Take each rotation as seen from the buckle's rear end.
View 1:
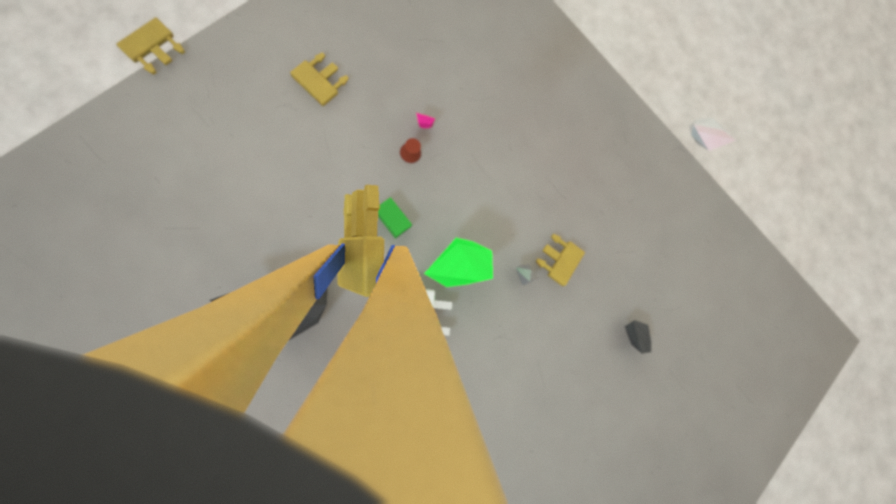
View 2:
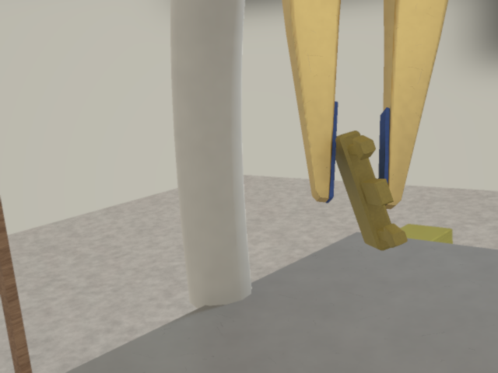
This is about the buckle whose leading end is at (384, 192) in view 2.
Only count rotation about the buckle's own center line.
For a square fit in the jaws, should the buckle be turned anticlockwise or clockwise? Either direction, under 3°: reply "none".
Anticlockwise
